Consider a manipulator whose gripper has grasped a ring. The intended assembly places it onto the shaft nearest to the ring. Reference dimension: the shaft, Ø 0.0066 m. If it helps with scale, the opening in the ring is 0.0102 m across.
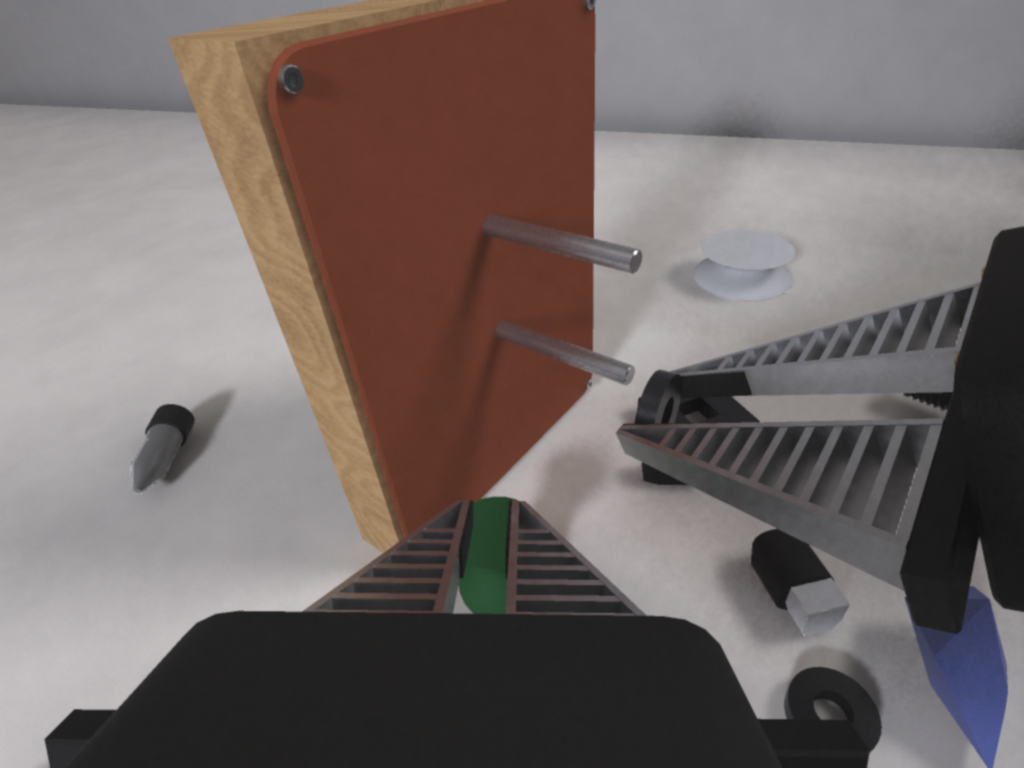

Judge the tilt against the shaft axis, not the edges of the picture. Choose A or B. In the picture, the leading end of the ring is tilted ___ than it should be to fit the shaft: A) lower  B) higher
A

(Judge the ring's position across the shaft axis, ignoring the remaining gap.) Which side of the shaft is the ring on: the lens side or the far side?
the lens side

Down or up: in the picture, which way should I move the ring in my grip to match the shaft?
up

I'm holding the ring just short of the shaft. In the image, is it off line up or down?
down

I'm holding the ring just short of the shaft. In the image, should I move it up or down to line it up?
up

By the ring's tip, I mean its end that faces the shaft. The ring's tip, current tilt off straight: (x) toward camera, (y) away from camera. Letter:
x

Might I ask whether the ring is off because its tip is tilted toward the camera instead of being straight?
Yes
